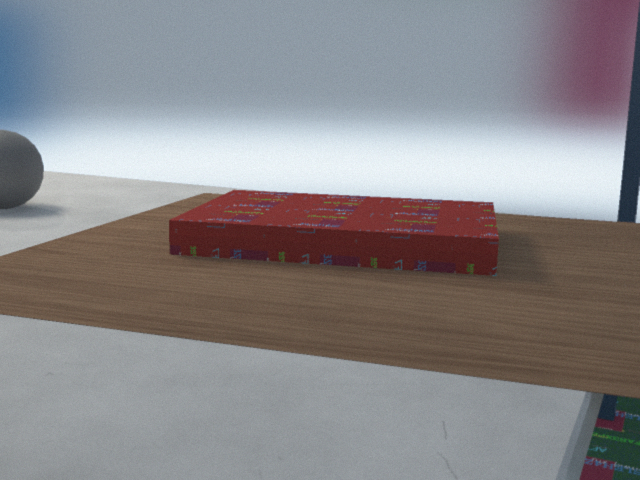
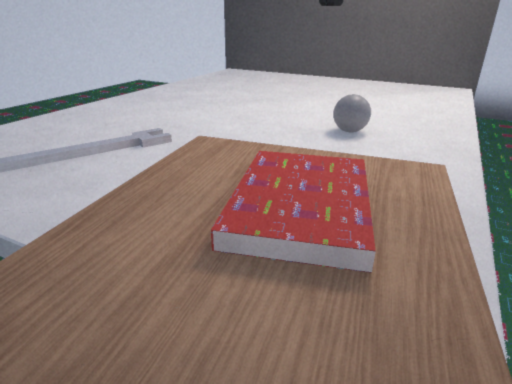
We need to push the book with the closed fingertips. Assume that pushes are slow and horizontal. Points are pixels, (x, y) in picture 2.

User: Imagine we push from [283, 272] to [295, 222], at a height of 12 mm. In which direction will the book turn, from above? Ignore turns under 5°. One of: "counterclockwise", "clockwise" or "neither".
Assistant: neither
